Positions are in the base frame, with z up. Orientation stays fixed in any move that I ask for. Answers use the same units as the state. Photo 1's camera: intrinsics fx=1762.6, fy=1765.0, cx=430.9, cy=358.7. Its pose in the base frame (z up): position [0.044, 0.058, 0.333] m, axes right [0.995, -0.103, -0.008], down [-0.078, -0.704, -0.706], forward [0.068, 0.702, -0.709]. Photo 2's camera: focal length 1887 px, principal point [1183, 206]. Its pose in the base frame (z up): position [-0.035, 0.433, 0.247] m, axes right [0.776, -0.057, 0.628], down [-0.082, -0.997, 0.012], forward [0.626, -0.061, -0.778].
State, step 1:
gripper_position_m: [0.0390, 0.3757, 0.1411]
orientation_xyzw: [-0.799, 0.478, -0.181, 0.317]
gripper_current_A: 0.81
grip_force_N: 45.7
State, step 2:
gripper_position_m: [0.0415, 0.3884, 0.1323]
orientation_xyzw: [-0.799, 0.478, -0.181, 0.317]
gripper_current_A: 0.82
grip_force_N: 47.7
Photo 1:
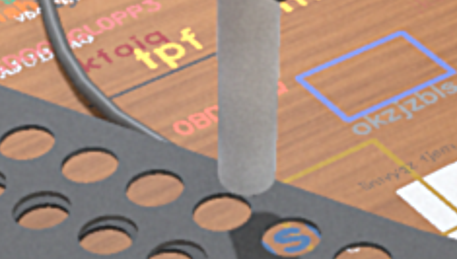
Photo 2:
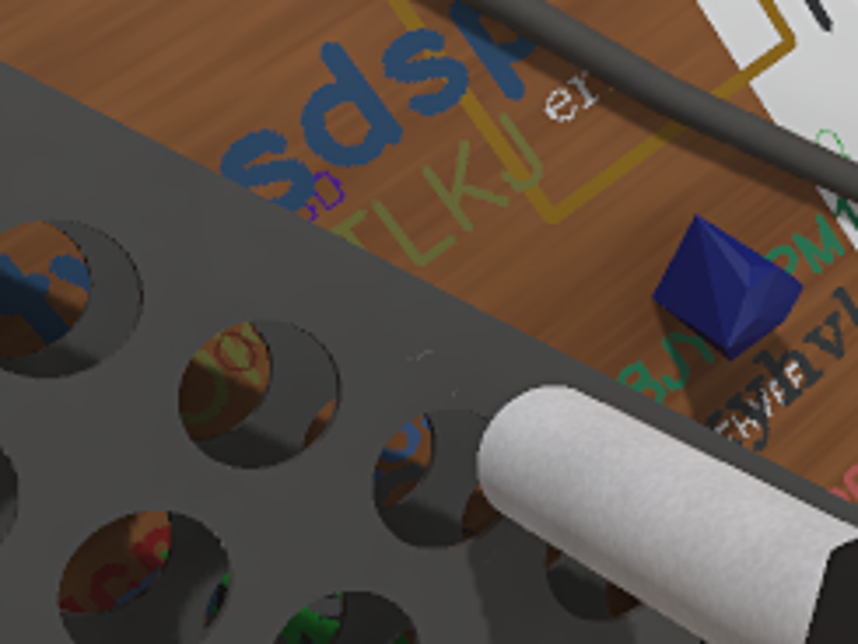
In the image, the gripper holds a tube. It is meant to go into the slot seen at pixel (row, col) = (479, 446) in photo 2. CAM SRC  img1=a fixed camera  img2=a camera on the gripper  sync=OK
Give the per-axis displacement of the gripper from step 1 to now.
[0.0025, 0.0127, -0.0088]
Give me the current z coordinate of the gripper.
0.1323 m
